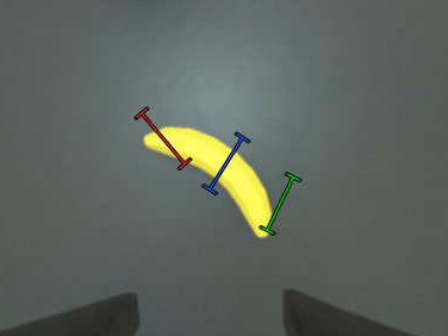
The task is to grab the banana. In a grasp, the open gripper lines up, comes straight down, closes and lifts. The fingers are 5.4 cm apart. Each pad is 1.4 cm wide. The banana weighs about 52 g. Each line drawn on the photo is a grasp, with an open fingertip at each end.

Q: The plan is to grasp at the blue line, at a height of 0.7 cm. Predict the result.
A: It's held firmly, and lifts cleanly.
